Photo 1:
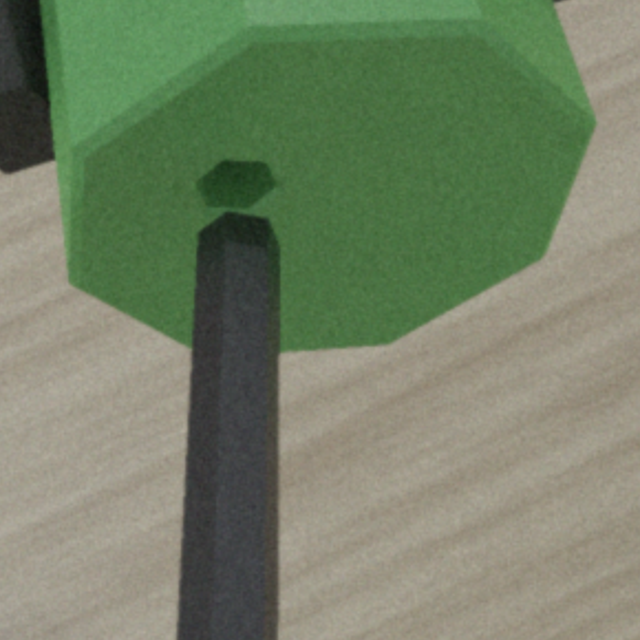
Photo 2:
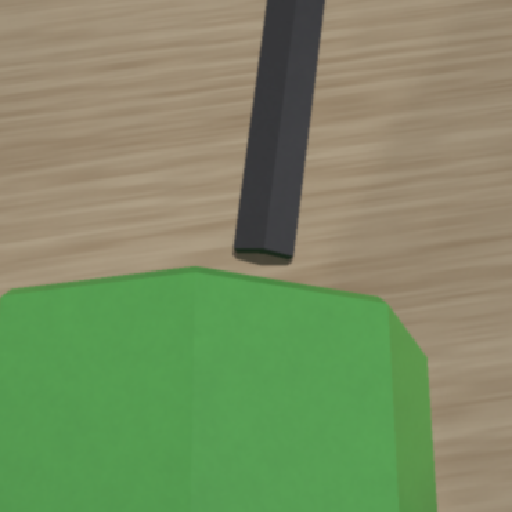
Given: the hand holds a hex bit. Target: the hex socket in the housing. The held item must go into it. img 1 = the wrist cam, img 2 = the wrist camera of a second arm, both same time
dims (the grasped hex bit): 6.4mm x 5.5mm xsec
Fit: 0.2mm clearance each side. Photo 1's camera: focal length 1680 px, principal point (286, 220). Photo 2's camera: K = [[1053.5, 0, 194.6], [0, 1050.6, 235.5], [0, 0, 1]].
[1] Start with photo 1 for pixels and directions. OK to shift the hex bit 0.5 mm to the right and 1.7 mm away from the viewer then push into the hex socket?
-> Not yet. Swing the hex bit's back end 9 degrees to the right and 8 degrees away from the viewer, pivoting on its leading end. Then make that move, and slide it straight in.
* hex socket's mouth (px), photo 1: (237, 189)
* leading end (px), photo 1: (239, 236)
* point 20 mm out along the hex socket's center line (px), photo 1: (277, 405)
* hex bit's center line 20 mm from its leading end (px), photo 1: (233, 447)
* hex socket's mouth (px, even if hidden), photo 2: (259, 325)
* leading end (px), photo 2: (262, 259)
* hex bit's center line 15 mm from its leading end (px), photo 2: (282, 106)
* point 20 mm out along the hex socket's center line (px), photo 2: (258, 132)
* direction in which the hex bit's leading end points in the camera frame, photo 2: [-0.14, 0.97, -0.21]
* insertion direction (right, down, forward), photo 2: [-0.02, 0.93, -0.38]
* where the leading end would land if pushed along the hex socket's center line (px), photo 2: (262, 320)
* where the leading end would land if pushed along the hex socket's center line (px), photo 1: (228, 177)
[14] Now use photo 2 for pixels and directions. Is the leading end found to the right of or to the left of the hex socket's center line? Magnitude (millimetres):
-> 0.3 mm right
